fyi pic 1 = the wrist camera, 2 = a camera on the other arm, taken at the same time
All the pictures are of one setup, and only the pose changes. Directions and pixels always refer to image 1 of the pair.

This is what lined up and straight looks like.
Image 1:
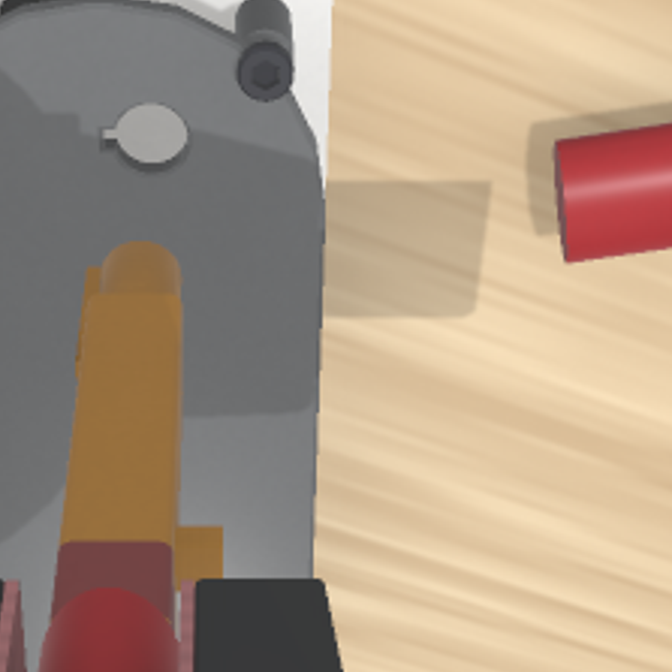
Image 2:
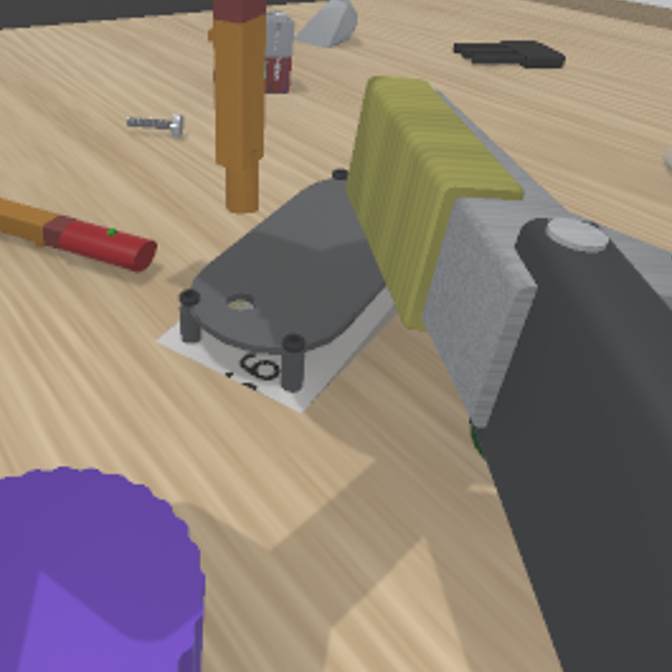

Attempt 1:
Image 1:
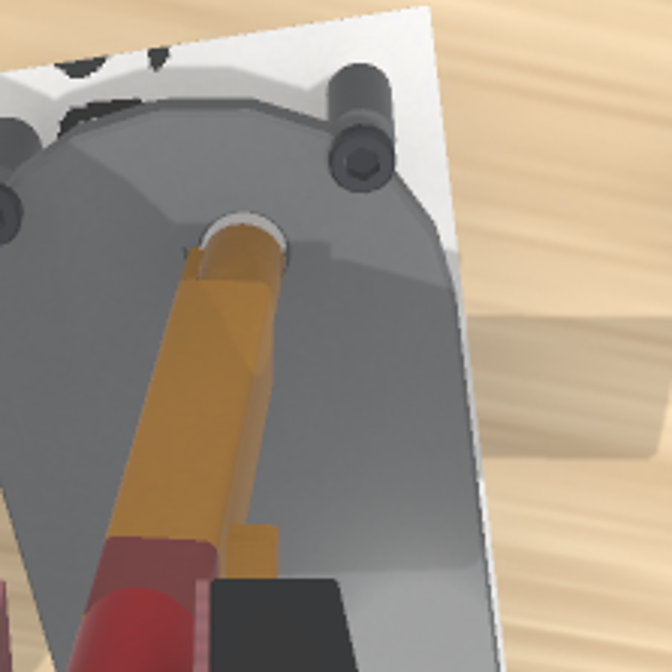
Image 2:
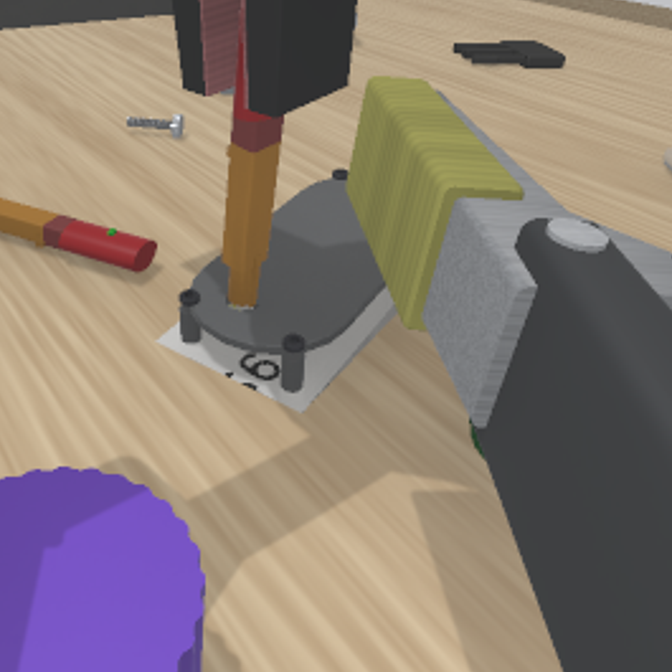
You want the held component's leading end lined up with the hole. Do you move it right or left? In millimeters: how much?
0.0 mm
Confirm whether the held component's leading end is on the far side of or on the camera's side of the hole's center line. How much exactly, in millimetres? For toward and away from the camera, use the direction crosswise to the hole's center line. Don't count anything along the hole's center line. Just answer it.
0.1 mm to the far side
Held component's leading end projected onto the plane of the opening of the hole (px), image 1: x=244, y=254

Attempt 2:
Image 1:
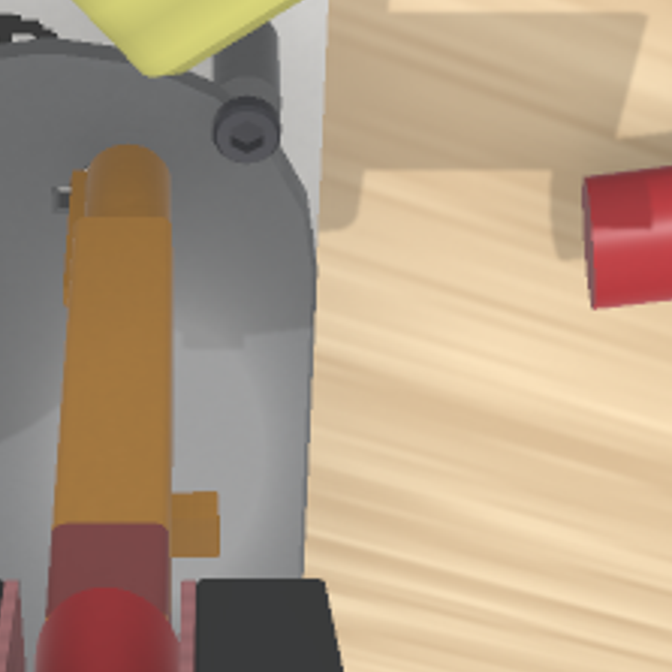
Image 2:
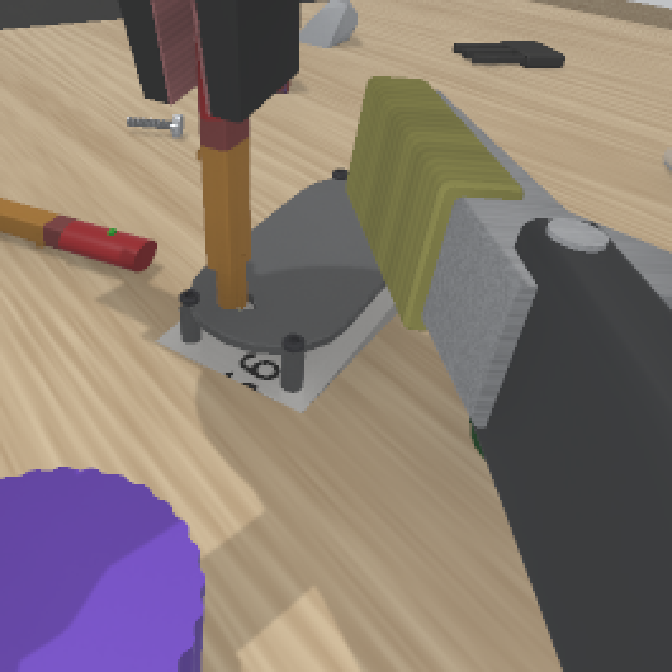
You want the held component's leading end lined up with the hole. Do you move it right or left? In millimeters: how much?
1.0 mm left
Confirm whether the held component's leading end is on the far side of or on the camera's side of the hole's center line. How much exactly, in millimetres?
2.4 mm to the camera's side
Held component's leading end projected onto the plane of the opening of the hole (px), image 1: x=128, y=173

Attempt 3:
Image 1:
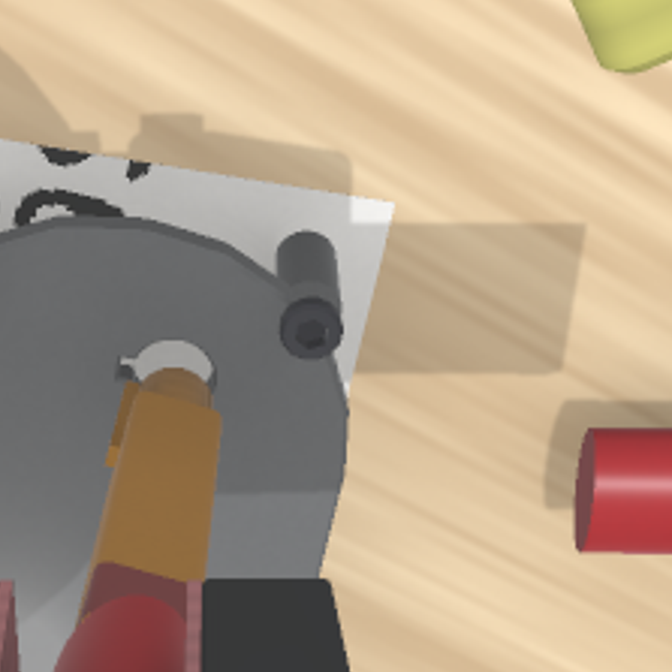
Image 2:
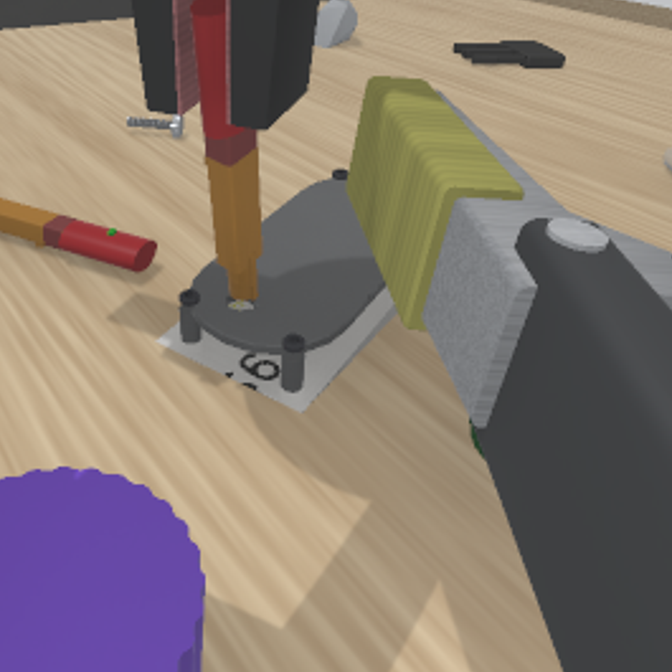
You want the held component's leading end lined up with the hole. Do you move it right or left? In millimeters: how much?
0.2 mm left
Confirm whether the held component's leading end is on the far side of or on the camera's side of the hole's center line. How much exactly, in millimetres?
1.3 mm to the far side
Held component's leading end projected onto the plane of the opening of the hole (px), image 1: x=174, y=392
